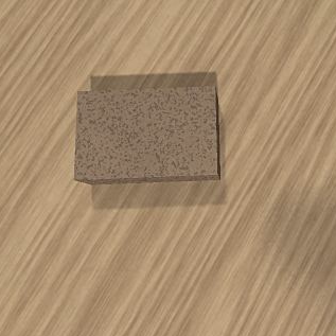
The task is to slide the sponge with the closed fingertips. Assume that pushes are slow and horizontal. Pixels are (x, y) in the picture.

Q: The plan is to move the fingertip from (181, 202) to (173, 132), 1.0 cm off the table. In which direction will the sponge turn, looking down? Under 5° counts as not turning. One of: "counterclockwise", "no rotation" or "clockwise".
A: counterclockwise
